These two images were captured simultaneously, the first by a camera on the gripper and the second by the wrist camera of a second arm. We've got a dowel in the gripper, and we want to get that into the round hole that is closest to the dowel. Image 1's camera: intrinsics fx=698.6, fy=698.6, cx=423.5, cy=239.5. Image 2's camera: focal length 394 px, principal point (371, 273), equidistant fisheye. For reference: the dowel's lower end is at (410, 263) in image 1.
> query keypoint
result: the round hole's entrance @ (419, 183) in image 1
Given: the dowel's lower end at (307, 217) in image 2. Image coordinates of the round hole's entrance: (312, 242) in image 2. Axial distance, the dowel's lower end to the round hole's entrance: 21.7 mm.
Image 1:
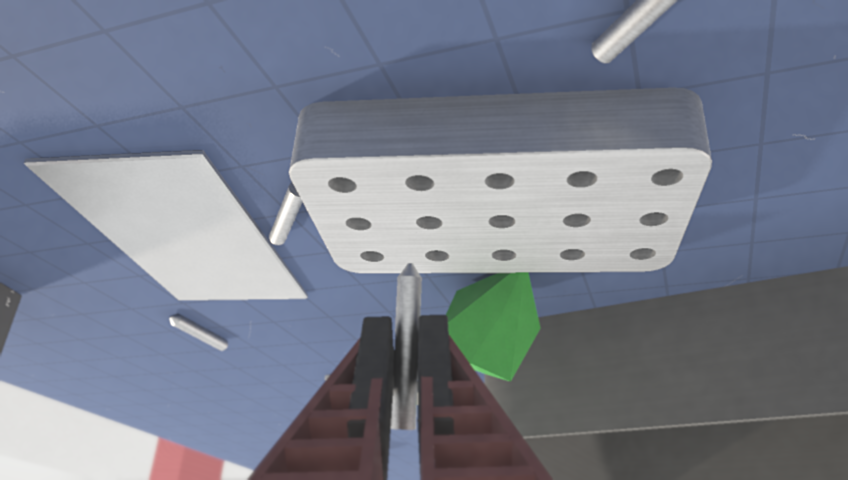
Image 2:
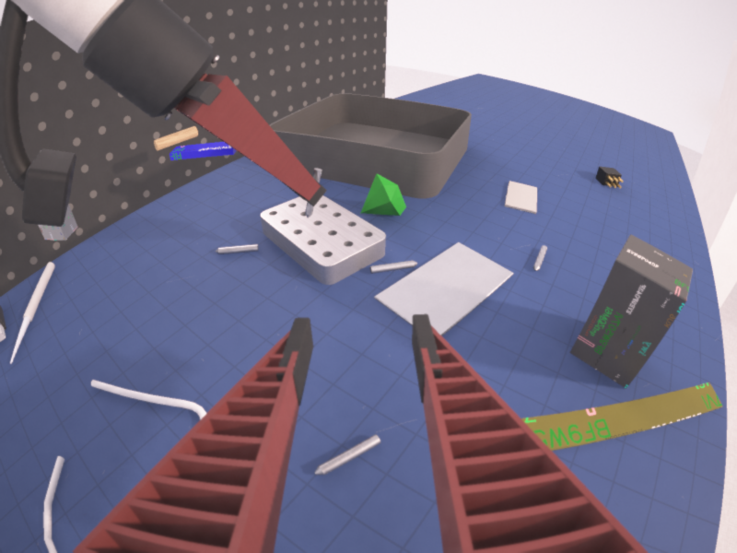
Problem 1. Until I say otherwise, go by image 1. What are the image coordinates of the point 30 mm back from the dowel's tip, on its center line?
(404, 406)
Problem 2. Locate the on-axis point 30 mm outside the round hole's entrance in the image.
(411, 302)
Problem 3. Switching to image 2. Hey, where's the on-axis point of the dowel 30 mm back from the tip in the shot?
(316, 175)
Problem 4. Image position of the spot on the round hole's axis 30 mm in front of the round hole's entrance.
(308, 205)
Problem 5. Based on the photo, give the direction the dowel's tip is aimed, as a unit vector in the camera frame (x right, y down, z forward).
[-0.25, 0.85, 0.47]
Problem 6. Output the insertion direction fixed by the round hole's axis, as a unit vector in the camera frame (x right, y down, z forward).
[-0.01, 0.77, 0.64]
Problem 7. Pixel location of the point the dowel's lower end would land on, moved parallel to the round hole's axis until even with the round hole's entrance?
(310, 243)
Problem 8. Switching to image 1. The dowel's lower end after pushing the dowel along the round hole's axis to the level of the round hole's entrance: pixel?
(416, 178)
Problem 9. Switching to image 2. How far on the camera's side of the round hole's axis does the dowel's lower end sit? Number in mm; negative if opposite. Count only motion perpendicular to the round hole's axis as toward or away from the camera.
1
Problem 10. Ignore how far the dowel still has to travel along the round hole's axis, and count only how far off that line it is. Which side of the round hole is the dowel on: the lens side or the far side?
the lens side
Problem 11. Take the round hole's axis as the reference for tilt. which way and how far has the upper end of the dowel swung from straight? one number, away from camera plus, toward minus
+8°
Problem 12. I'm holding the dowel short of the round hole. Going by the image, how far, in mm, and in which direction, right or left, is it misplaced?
1 mm, left
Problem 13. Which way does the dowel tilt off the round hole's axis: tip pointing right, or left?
left
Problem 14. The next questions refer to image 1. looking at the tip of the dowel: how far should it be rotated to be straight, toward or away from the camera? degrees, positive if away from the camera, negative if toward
+17°
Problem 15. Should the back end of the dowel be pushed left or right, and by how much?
Left, 2°
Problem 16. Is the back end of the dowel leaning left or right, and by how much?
Right, 2°
